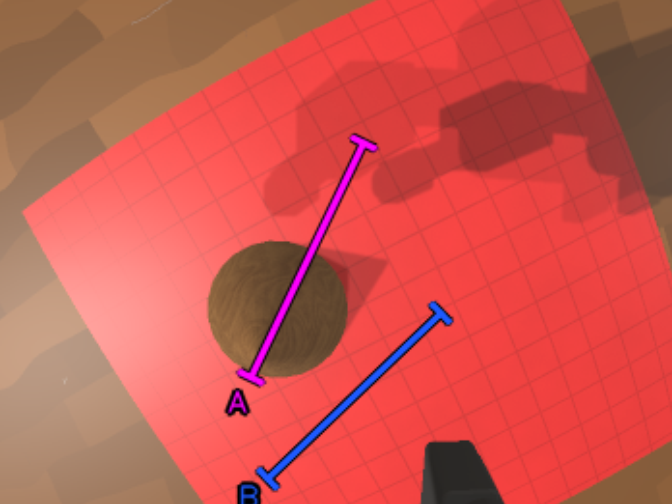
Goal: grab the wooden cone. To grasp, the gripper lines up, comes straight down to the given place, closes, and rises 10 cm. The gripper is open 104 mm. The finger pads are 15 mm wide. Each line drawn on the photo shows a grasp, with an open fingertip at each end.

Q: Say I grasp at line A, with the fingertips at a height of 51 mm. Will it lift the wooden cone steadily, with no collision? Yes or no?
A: Yes
